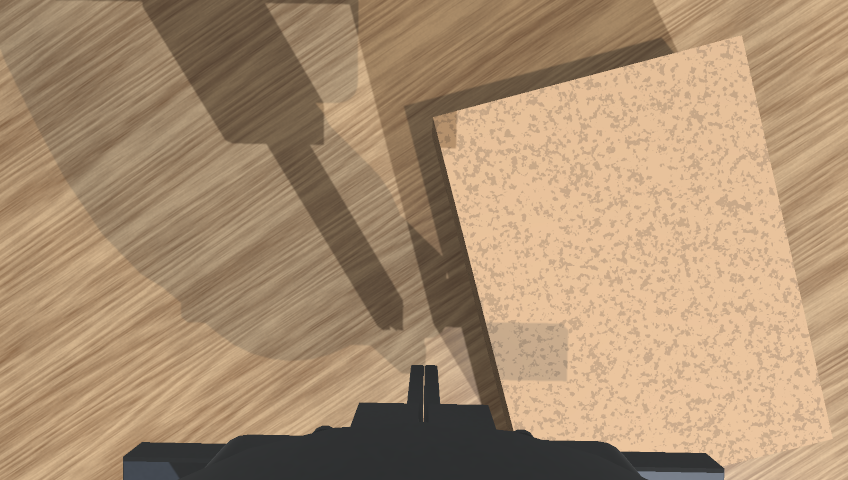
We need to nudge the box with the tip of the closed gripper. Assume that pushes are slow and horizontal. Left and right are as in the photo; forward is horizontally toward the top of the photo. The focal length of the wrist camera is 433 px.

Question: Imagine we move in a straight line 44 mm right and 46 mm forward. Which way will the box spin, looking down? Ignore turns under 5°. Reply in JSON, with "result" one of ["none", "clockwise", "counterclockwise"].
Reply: {"result": "clockwise"}

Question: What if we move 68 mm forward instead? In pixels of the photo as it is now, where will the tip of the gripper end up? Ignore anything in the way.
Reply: (424, 154)
